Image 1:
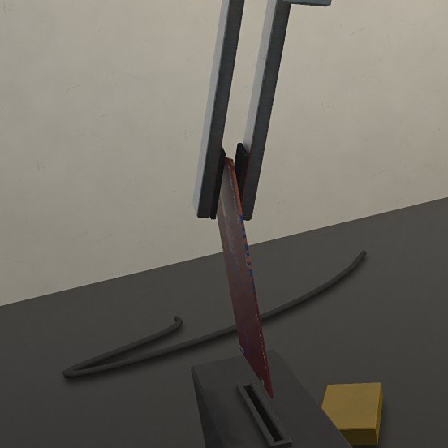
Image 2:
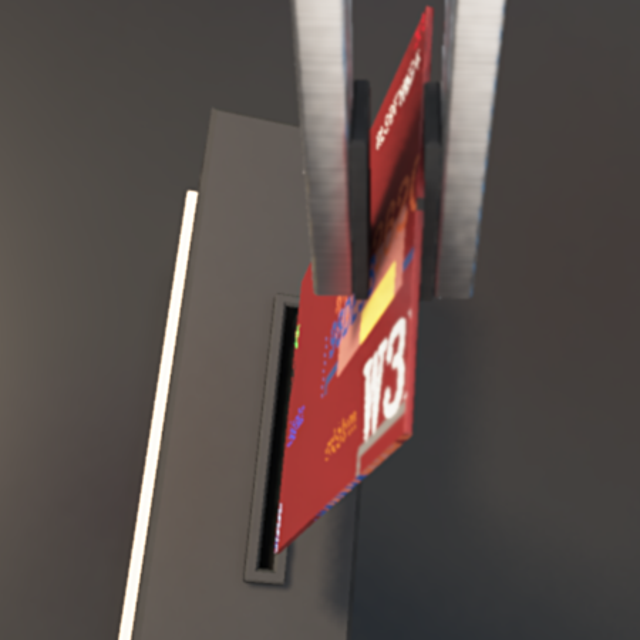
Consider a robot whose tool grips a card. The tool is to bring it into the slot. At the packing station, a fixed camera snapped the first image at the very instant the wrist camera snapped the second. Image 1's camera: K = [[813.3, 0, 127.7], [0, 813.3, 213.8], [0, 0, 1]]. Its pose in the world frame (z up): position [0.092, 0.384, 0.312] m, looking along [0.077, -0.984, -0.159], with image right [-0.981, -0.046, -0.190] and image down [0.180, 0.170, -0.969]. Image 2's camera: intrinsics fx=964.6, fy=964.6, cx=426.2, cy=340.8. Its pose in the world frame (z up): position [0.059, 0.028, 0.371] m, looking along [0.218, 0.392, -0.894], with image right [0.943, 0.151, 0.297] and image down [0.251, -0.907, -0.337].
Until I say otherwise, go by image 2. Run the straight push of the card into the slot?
Yes. It's lined up and straight, so slide it straight in.
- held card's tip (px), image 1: (255, 372)
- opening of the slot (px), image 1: (261, 409)
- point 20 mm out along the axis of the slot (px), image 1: (252, 360)
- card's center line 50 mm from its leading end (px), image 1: (234, 247)
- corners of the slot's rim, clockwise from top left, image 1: (242, 384), (249, 383), (283, 439), (274, 440)
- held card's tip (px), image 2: (290, 411)
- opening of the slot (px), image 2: (280, 430)
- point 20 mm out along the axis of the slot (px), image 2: (297, 403)
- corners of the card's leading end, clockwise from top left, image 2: (300, 289), (305, 289), (279, 546), (275, 545)
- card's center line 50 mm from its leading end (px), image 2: (348, 316)
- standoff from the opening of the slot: 1.52 cm
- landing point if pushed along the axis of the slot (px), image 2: (278, 431)
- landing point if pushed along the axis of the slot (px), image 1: (262, 408)
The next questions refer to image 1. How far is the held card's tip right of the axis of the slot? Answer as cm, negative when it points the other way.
0.04
